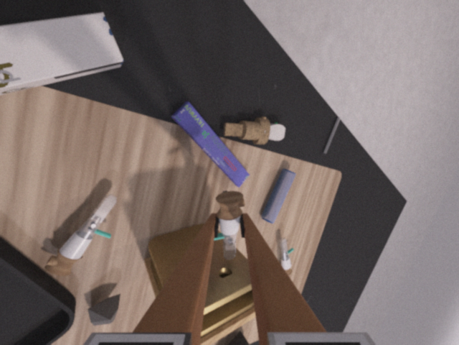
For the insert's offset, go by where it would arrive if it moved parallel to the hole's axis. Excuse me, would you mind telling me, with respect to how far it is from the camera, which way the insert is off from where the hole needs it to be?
Too far from the camera
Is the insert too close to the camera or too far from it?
Too far
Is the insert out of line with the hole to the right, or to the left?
right
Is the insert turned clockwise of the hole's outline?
Yes.
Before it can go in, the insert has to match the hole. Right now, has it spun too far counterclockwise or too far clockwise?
clockwise
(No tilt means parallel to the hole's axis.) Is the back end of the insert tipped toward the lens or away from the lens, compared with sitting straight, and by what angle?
Toward the lens, 20°
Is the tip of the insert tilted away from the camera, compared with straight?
Yes
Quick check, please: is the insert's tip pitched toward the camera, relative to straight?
No
